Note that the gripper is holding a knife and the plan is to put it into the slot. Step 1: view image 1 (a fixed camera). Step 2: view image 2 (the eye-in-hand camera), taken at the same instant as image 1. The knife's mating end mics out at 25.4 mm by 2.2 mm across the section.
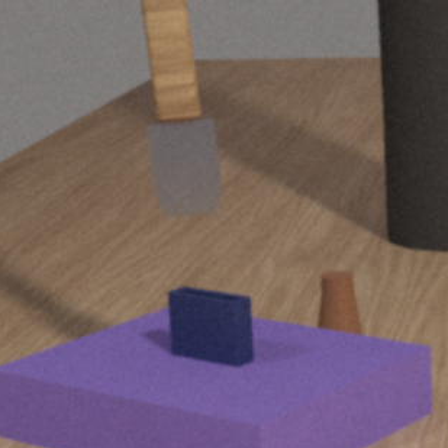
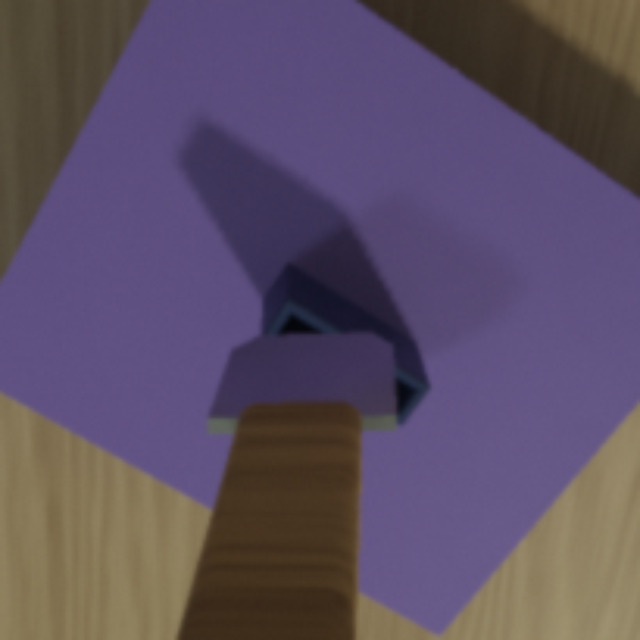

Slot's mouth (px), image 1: (208, 293)
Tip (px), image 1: (192, 214)
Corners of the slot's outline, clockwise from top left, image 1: (175, 291), (184, 287), (243, 296), (233, 300)
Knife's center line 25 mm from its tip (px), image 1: (183, 150)
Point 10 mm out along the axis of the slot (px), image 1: (207, 268)
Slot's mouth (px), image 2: (346, 364)
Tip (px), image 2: (314, 337)
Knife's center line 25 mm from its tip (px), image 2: (305, 394)
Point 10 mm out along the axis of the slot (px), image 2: (348, 383)
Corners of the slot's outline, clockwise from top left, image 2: (290, 313), (416, 390), (399, 413), (274, 337)
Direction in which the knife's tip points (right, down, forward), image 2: [0.10, -0.45, 0.89]
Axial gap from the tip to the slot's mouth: 28 mm
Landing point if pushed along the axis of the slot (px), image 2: (311, 288)
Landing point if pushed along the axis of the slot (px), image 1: (196, 284)
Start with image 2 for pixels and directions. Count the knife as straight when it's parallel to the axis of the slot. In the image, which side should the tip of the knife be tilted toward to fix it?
Left
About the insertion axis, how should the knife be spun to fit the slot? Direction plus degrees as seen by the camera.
CW 35.4°
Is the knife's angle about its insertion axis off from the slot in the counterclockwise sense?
Yes.
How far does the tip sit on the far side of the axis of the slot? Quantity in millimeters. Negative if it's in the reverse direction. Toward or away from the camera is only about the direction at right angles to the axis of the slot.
-16
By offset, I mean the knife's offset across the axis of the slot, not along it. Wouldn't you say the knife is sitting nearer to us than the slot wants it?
Yes
